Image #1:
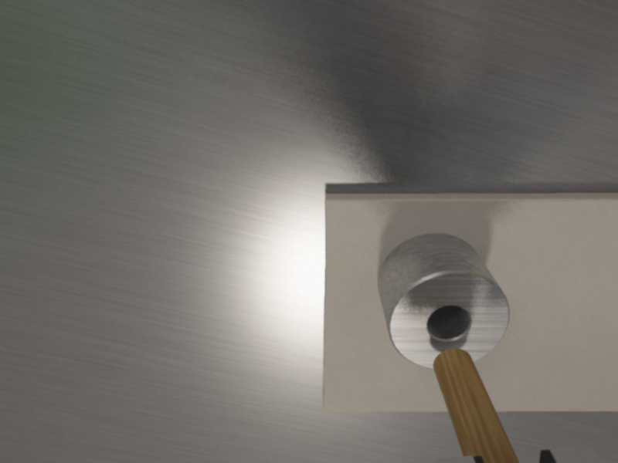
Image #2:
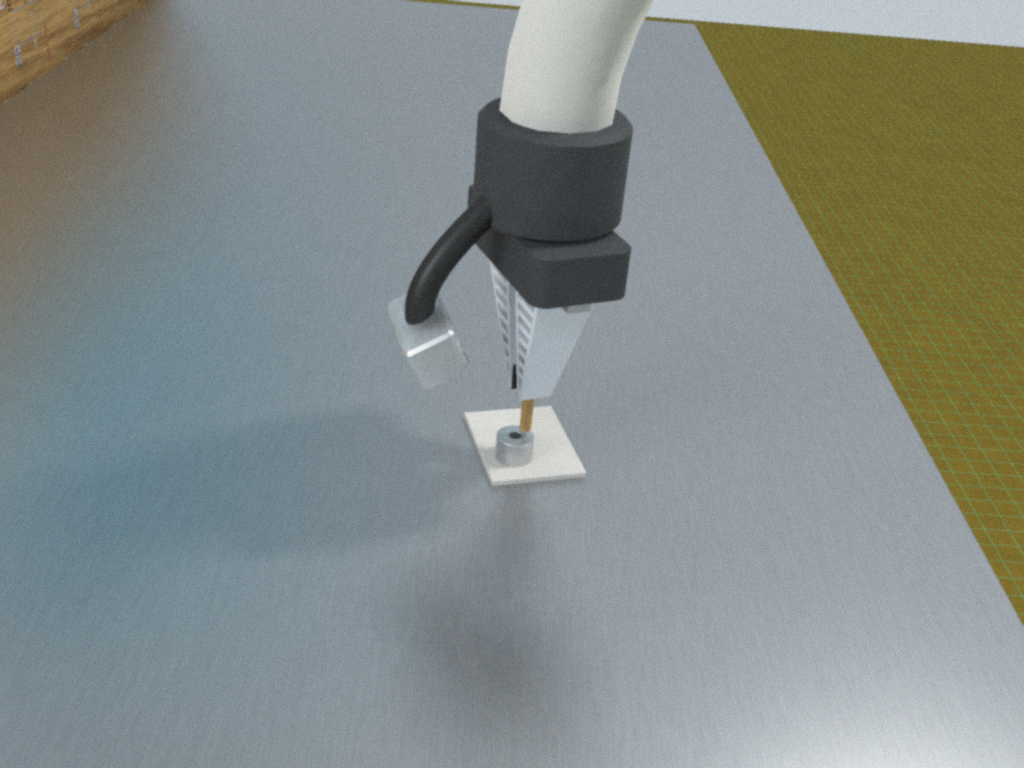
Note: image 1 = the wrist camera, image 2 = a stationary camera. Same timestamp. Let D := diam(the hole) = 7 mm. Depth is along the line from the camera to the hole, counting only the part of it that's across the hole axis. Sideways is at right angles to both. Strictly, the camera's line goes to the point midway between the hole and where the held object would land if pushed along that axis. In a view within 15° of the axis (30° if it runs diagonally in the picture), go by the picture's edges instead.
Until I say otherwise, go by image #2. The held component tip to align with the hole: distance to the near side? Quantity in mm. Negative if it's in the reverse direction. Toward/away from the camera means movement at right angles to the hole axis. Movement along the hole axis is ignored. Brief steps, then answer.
Image #2: tip at (525, 429), hole at (515, 435)
Image #1: tip at (451, 361), hole at (449, 323)
Let g be the gap along the axis, d the offset away from image #2's camera, and s the offset to the right in image #2
s ≈ 5.0 mm
In image #2 it looks 3.7 mm out along the axis: 0.83 g + 0.55 d = 3.7
In image #1 it looks -2.0 mm across the axis (right is positive): 0.72 d - 0.69 s = -2.0
Solving: g = 3.1 mm, d = 2.0 mm
So: +2.0
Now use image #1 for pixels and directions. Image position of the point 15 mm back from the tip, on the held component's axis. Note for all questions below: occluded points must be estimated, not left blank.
(480, 434)
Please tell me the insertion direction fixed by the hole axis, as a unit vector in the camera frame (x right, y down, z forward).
[0.00, -0.44, 0.90]
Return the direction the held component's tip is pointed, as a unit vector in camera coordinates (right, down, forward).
[0.00, -0.44, 0.90]
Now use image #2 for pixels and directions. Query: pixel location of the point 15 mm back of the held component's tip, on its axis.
(527, 405)
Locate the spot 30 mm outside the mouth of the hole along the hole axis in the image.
(519, 387)
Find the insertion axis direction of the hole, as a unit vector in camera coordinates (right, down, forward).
[-0.07, 0.85, 0.52]
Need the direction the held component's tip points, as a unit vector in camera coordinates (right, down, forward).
[-0.07, 0.85, 0.52]
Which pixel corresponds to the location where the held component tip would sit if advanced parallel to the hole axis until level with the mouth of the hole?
(524, 434)
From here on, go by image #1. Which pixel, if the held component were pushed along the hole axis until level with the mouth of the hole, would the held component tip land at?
(446, 348)
